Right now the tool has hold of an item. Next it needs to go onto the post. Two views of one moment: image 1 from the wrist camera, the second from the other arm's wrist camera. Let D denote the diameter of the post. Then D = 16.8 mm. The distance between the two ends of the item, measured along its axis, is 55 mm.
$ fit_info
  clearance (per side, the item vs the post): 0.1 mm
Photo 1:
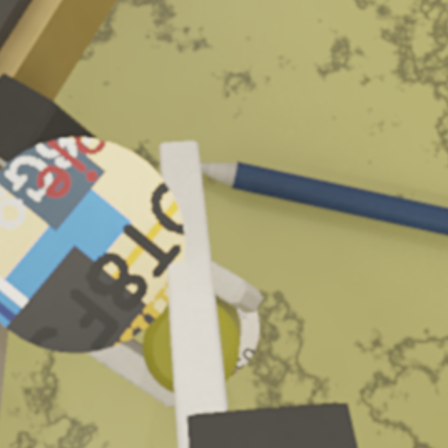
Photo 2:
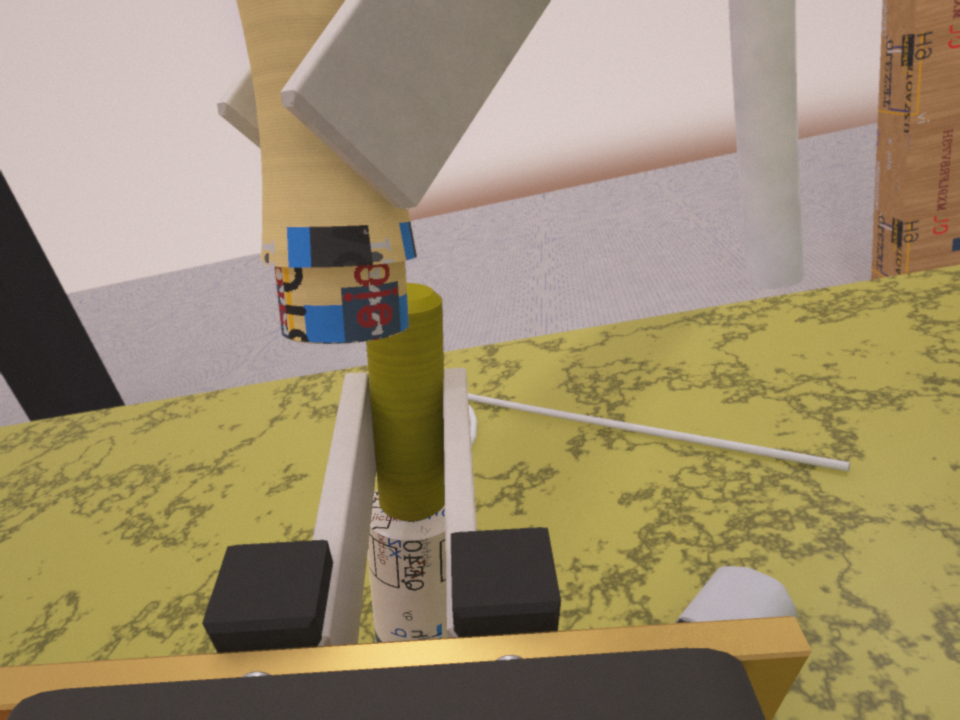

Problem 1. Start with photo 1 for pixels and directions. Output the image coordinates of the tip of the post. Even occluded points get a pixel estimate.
x=190, y=347

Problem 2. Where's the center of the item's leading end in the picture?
x=83, y=228

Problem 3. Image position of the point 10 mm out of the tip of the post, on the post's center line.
x=186, y=352

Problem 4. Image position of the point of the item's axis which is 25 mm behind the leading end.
x=81, y=234

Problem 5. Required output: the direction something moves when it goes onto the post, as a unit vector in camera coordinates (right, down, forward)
[0.04, 0.11, 0.99]

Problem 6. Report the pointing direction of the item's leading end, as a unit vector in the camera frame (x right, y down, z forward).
[-0.11, 0.04, 0.99]

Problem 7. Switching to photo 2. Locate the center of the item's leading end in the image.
x=346, y=329

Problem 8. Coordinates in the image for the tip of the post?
x=402, y=291

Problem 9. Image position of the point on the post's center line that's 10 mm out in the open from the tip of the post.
x=400, y=244

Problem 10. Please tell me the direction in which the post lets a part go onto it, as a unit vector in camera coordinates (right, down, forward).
[0.00, 0.91, 0.41]

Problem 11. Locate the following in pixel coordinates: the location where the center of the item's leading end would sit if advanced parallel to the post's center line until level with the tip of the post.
x=347, y=339

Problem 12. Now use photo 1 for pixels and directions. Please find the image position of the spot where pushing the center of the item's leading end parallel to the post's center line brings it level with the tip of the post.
x=85, y=229

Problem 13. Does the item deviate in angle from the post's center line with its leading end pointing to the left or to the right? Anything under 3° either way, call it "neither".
Left

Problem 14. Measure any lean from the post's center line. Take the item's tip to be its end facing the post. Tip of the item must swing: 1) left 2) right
2

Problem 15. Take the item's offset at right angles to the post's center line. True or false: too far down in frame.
False

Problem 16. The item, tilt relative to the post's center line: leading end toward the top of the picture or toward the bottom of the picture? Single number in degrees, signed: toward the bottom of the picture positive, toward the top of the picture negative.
-4.0

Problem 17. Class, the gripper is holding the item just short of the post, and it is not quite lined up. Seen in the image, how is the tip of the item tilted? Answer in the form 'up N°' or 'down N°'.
up 4.0°

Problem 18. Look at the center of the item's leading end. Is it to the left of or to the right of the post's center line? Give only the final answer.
Left

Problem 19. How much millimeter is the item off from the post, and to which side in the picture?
18.2 mm to the left
